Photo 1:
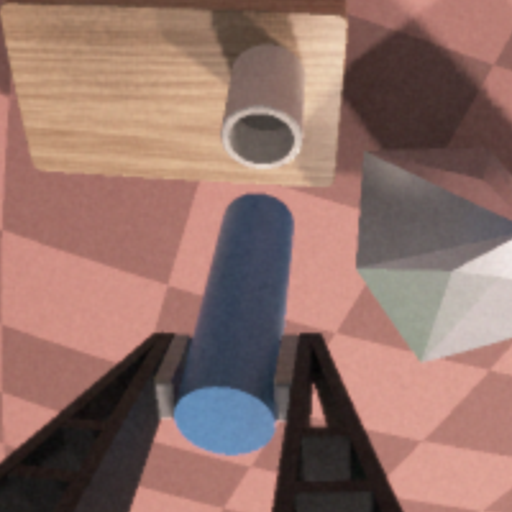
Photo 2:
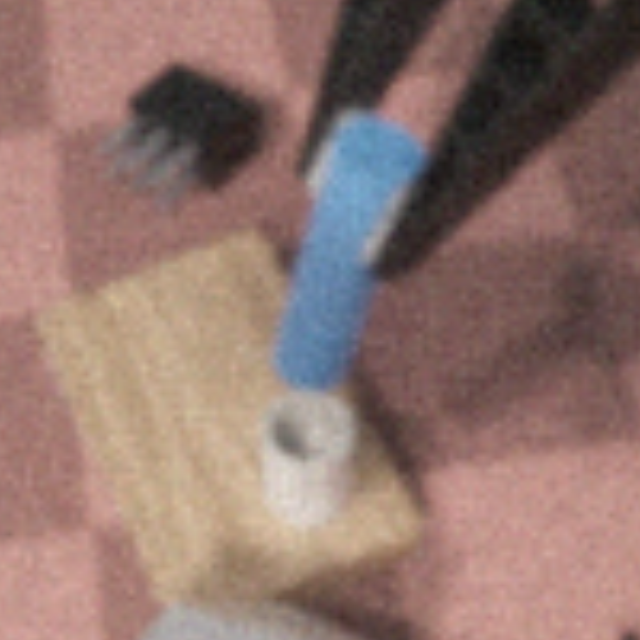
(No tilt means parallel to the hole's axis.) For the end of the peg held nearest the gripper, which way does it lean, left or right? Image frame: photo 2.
right
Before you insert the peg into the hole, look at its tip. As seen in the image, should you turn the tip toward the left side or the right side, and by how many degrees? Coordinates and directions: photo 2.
The right side, 12 degrees
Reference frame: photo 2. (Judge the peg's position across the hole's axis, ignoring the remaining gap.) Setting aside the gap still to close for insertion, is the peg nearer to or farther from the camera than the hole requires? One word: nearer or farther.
nearer
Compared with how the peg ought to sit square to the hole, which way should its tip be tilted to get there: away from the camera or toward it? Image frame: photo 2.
Away from the camera
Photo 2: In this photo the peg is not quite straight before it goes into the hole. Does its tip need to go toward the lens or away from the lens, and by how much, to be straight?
Away from the lens, 7°
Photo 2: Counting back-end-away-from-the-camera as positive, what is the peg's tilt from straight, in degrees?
7 degrees
